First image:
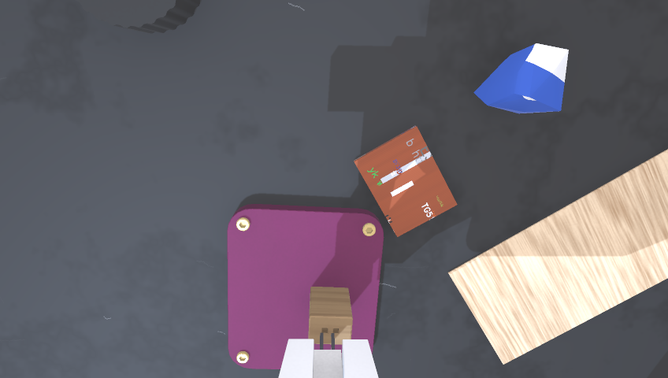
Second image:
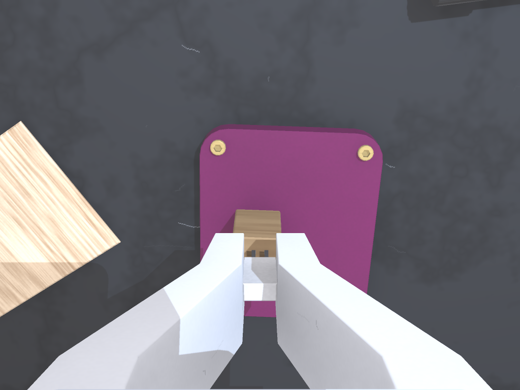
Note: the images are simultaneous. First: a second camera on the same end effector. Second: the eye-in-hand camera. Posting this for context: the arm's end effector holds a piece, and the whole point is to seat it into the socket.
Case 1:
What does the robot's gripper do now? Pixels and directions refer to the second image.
Swing the piece's back end 6° away from the camera, pivoting on its leading end. Move the piece 0.1 cm left and 0.1 cm away from the camera. Then guide it straight in.
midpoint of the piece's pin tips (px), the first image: [327, 334]
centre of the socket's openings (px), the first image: [330, 331]
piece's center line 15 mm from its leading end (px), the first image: [327, 370]
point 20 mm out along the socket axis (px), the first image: [332, 374]
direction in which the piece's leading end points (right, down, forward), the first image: [-0.02, -0.36, 0.93]
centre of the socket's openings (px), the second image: [256, 254]
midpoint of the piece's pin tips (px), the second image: [259, 251]
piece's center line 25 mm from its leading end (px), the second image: [259, 291]
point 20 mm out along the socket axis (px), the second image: [254, 293]
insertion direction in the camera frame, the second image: [0.01, -0.37, 0.93]
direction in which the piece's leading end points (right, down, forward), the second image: [0.00, -0.28, 0.96]
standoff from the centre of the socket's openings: 0.0 cm
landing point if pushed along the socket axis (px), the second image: [260, 251]
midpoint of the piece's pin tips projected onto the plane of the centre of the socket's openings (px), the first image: [327, 333]
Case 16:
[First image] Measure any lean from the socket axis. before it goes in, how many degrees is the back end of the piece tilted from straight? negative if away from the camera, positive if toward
-6°
